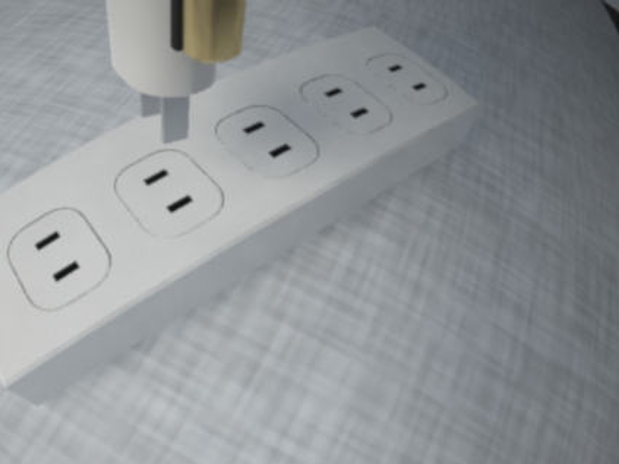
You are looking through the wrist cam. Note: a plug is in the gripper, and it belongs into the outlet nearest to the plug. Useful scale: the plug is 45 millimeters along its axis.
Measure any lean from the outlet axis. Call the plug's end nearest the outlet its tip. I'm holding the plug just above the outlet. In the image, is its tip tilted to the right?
No
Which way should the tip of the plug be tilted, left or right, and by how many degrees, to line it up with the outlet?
Right, 7 degrees
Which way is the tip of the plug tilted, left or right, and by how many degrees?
Left, 7 degrees
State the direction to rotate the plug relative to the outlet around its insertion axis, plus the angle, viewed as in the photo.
counterclockwise, 7°
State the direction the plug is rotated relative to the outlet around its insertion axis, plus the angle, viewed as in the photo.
clockwise, 7°
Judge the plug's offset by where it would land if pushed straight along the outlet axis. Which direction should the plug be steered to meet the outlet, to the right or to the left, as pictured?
It should be steered to the left.
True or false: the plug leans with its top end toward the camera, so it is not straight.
False
